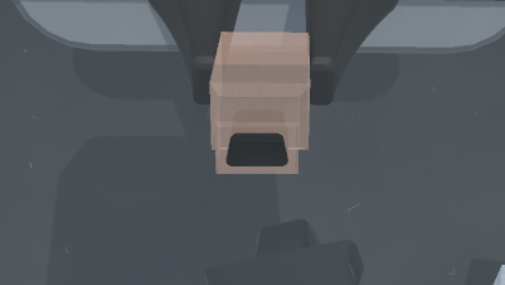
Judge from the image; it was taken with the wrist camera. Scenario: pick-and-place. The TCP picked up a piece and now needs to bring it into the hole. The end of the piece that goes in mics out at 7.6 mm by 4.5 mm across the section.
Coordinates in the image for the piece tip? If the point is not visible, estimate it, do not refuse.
[287, 235]
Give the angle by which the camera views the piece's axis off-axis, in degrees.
47°
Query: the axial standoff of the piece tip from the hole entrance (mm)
9.2 mm
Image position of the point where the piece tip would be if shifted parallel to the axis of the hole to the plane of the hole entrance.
[288, 184]
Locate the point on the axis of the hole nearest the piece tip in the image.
[252, 198]
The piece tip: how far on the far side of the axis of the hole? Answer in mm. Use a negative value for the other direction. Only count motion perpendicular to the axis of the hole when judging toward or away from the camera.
5.4
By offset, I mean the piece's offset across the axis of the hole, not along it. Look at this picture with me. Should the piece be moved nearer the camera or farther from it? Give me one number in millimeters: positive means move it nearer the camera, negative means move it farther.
+5.4 mm
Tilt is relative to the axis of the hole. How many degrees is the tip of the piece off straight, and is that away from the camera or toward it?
4°, toward the camera
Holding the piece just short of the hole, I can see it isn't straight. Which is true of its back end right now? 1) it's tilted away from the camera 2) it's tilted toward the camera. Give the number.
1
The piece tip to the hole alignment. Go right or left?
Left
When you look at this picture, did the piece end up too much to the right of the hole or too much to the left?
right
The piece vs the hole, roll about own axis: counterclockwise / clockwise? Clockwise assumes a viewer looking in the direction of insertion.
Counterclockwise
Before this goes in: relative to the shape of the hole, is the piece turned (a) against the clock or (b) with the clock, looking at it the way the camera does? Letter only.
a
